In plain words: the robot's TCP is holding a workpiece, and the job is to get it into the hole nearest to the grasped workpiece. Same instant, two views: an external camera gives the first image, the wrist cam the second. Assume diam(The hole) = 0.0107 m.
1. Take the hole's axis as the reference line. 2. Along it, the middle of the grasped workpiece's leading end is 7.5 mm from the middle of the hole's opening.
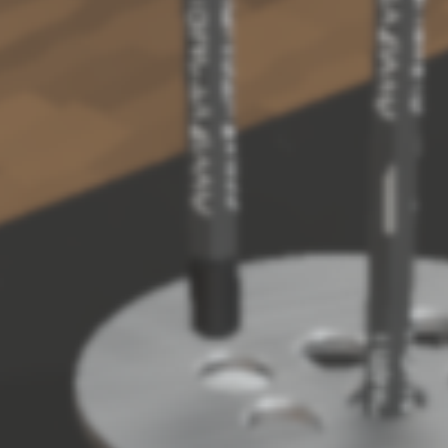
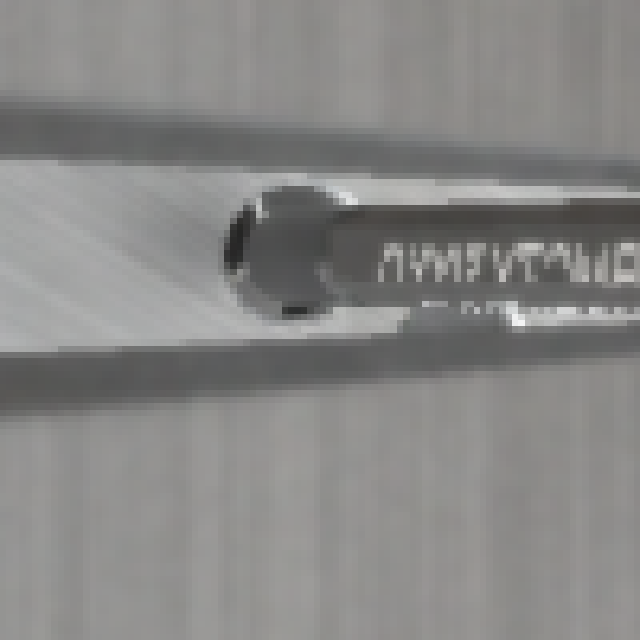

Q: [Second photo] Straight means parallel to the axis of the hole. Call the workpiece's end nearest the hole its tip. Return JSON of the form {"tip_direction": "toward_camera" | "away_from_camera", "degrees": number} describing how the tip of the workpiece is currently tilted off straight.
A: {"tip_direction": "toward_camera", "degrees": 4}

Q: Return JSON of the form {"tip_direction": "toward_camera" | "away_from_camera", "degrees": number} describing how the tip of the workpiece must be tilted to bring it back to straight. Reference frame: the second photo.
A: {"tip_direction": "away_from_camera", "degrees": 4}

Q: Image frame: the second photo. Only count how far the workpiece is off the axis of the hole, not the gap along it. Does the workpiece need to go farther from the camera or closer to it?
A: Farther from the camera, by 4.1 mm.

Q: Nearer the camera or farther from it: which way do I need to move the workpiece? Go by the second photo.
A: Farther from it.

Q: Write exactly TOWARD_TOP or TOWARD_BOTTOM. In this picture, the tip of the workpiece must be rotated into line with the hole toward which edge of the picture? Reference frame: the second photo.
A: TOWARD_TOP

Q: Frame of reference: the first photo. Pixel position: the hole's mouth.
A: [234, 371]

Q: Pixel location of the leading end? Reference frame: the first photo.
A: [216, 334]

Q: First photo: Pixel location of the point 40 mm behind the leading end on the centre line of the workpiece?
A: [208, 55]

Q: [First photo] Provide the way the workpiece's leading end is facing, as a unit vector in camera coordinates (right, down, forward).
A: [0.05, 0.95, 0.32]

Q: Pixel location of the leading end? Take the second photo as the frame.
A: [286, 255]

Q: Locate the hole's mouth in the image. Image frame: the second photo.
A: [300, 253]

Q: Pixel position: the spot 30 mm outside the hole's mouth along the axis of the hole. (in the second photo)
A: [484, 296]

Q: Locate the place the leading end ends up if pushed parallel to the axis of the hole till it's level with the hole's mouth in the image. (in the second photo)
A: [245, 246]

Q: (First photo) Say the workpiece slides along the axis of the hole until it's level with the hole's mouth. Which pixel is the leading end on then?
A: [215, 381]
